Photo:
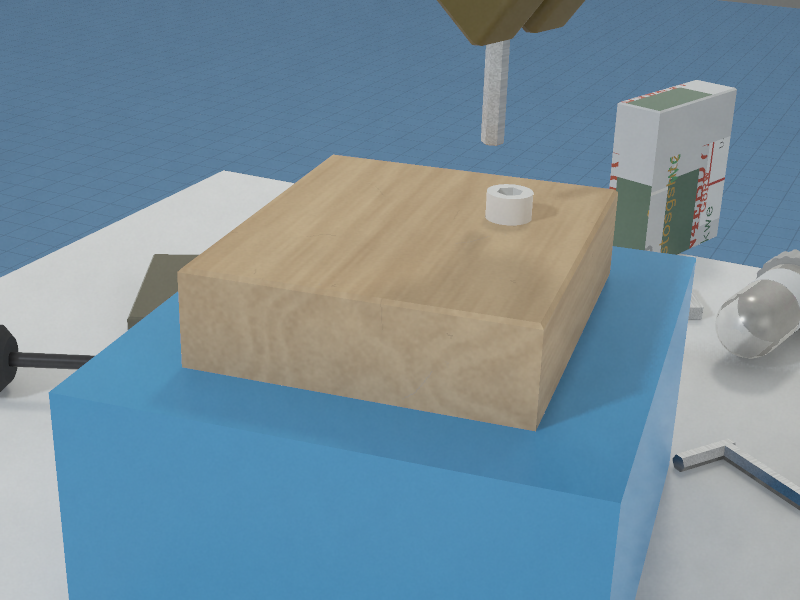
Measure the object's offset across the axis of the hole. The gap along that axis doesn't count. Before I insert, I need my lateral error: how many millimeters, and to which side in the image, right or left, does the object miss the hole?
4.1 mm, left
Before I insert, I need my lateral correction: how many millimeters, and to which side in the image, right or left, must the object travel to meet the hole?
4.1 mm, right
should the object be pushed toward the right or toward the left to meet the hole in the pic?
toward the right
